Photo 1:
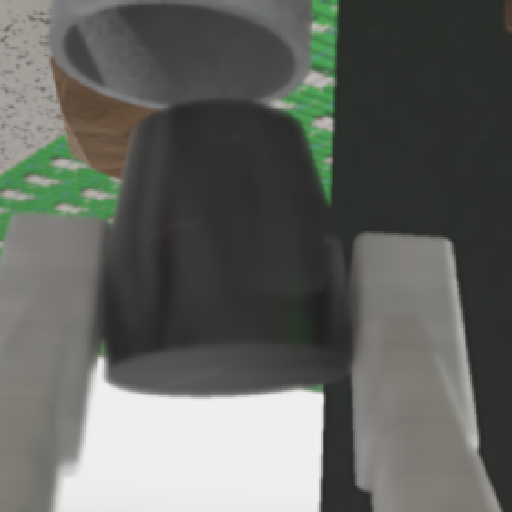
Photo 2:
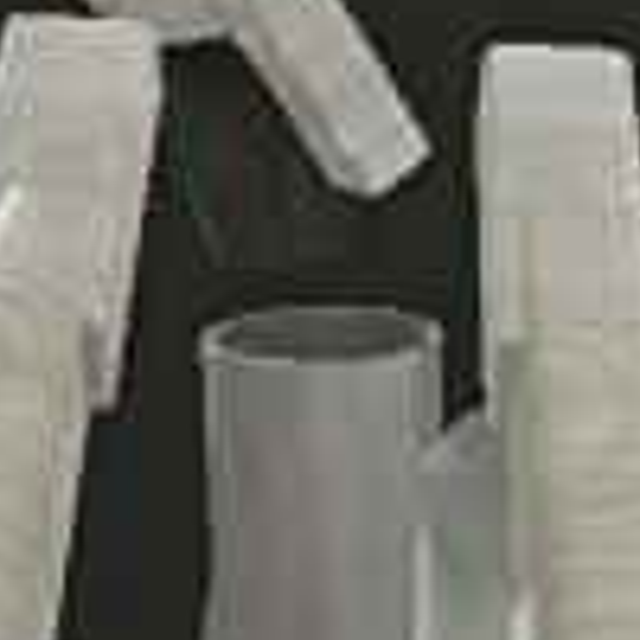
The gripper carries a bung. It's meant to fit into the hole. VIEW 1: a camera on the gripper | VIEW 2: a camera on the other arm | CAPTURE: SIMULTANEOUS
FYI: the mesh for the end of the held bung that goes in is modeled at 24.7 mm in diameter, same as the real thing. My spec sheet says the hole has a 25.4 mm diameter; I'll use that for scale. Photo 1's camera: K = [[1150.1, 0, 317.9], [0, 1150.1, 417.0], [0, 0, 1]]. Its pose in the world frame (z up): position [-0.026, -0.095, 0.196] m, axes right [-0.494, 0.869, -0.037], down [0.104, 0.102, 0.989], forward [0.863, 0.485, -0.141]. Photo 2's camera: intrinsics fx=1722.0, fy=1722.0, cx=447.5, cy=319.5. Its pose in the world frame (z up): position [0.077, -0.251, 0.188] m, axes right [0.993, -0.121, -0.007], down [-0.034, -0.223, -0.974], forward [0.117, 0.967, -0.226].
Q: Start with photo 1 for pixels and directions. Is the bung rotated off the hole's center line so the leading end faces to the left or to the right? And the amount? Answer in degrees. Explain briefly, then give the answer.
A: Leading end at [218, 137]
20 mm back along its center line: [228, 318]
If it were straight, that would be at [208, 320]
The difference has a component of 18.9 px to the right
At about 9.61 px/mm, that's 18.9 / 9.61 = 2.0 mm
Its rear end leans asin(2.0 / 20) = 6° that way, so its leading end points to the left
Final answer: Left, 6 deg

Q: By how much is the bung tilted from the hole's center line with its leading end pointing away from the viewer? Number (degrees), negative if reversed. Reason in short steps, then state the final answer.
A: If it were straight, the bung would be seen about 69° from end-on
It's seen about 67° from end-on
Its rear end leans 69 - 67 = 2° toward the viewer, so its leading end points away from the viewer
Final answer: 2

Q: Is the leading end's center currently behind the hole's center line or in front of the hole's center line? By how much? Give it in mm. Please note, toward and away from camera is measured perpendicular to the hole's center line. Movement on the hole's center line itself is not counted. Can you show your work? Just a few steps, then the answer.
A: Photo 1: leading end at [218, 137], hole at [180, 60]
Photo 2: leading end at [291, 253], hole at [321, 333]
Let g be the gap along the axis, d the offset away from photo 1's camera, and s the offset to the right in photo 1
s ≈ 4.5 mm
In photo 1 it looks 7.6 mm out along the axis: 0.91 g + 0.42 d - 0.01 s = 7.6
In photo 2 it looks -3.4 mm across the axis (right is positive): 0.91 d - 0.42 s = -3.4
Solving: g = 9.2 mm, d = -1.7 mm
Final answer: In front, 1.7 mm
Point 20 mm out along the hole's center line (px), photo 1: [170, 237]
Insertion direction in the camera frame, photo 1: [0.04, -0.99, 0.14]
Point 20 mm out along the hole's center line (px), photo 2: [317, 166]
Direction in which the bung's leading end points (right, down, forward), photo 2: [0.09, 0.98, 0.16]
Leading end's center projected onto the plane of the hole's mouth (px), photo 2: [293, 327]
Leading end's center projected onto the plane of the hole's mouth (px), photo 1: [222, 57]

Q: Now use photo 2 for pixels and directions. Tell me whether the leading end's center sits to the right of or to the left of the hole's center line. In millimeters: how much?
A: Left, 3.4 mm
